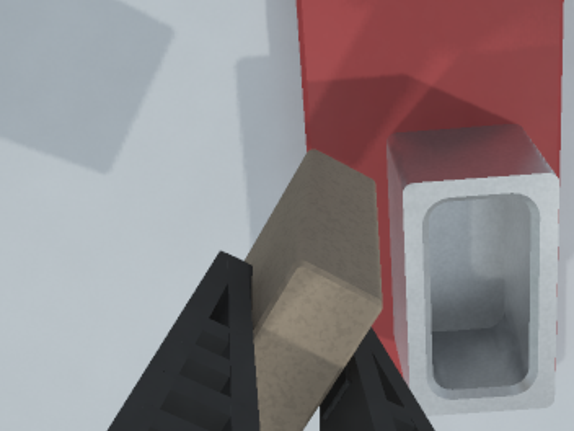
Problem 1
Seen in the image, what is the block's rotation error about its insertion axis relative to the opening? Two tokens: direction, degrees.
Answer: clockwise 32
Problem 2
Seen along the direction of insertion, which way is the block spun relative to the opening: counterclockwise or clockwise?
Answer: It's spun clockwise.
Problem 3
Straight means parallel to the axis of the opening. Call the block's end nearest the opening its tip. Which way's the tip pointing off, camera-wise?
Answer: Away from the camera.
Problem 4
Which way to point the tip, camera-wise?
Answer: Toward the camera.
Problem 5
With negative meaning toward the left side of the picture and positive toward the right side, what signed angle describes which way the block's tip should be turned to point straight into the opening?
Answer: -4°
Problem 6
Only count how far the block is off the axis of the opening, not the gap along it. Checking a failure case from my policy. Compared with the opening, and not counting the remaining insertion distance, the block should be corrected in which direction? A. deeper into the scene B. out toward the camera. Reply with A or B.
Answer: A
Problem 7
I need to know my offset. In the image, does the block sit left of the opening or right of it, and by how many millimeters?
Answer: Left of it, 29.5 mm
